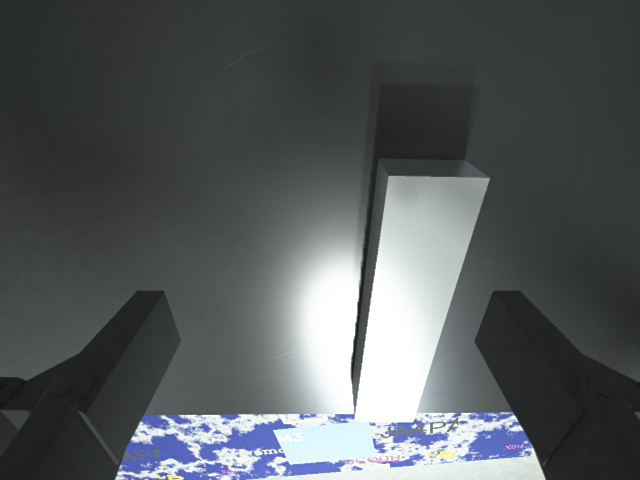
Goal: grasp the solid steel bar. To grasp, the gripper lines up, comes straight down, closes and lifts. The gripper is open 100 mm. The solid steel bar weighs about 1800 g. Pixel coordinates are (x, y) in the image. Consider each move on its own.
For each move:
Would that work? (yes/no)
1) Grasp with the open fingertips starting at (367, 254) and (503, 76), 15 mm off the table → no
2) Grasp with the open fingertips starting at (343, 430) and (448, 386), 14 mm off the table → no
